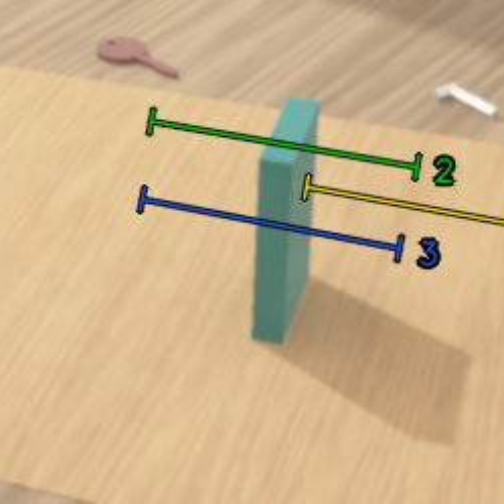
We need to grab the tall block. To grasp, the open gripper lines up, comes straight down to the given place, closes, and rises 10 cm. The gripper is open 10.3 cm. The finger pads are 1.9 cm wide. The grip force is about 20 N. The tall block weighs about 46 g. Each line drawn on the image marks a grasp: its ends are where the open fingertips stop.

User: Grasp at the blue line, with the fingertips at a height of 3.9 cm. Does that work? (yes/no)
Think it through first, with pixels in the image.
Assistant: Open fingertips: (142, 199) and (399, 248)
Way in: clear.
The fingers overlap it by 4.1 cm from their tips.
Width at the pads: 1.4 cm
Once gripped, the pads press on it head-on.
Weight: about 46 g
Center of mass: (285, 220), 0.3 cm horizontally from the middle of where it's gripped
The pads can hold that.
Answer: yes
